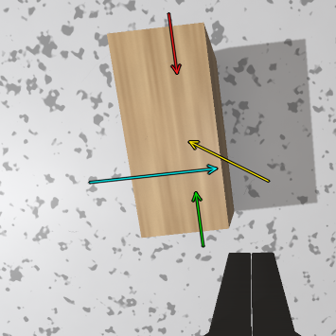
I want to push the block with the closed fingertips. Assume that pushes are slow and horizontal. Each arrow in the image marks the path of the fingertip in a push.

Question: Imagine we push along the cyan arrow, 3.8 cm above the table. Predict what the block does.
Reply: It slides, and turns counterclockwise by about 45° (seen from above).
